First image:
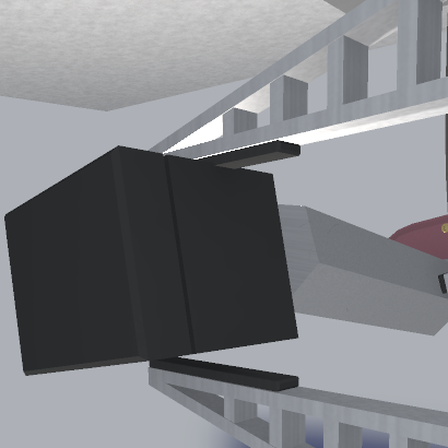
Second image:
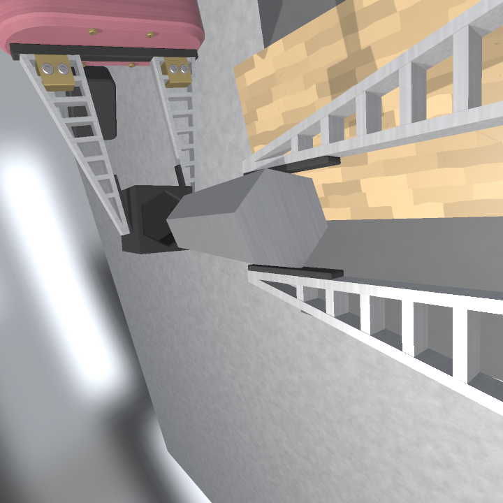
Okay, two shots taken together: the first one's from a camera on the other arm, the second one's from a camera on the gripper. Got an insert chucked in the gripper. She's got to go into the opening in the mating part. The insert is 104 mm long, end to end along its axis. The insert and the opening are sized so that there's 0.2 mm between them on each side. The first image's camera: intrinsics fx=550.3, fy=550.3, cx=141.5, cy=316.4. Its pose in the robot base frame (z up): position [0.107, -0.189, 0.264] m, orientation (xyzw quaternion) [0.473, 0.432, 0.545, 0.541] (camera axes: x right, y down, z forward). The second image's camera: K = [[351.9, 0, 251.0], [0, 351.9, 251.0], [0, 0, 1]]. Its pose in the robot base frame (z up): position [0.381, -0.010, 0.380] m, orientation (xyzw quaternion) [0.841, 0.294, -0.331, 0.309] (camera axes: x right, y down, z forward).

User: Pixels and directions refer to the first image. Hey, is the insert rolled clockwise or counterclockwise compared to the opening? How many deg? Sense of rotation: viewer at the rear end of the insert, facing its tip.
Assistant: 20.3 degrees counterclockwise
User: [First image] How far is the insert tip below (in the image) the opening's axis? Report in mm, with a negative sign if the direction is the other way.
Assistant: -5
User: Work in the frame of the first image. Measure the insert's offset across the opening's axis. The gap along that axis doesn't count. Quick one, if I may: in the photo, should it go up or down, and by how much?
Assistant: Down, 5 mm
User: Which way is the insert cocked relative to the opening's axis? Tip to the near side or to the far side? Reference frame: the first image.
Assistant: Far side
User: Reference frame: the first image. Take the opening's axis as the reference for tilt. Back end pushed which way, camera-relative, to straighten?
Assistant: Away from the camera.
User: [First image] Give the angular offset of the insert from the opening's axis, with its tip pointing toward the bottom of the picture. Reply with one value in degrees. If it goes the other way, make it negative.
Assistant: -8.8
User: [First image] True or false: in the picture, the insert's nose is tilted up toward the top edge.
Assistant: True
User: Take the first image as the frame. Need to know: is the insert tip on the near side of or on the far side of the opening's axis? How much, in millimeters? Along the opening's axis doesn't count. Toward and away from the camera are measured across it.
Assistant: 5 mm to the far side
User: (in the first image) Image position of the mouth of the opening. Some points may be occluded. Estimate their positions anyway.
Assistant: [215, 273]
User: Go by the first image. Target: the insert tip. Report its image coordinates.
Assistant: [268, 254]
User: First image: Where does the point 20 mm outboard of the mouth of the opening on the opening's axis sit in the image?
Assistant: [262, 273]
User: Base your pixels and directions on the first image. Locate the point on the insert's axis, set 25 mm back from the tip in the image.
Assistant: [315, 267]
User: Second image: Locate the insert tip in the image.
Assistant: [195, 223]
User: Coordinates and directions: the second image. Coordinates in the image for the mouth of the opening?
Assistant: [167, 218]
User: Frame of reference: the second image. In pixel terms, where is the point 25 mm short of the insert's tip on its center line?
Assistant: [208, 222]
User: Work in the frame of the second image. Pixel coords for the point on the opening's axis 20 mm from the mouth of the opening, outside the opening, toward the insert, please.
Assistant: [179, 217]
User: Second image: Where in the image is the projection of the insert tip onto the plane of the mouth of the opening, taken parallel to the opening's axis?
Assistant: [176, 224]
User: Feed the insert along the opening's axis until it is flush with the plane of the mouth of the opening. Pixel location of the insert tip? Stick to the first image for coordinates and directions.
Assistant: [200, 253]
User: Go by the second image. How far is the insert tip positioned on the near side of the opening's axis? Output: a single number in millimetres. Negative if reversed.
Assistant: -6
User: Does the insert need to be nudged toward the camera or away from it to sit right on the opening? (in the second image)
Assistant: Toward it
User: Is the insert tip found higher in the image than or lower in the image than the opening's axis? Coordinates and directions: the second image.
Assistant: Lower
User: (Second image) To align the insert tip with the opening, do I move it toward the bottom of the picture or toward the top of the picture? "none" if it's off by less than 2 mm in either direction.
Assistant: Up
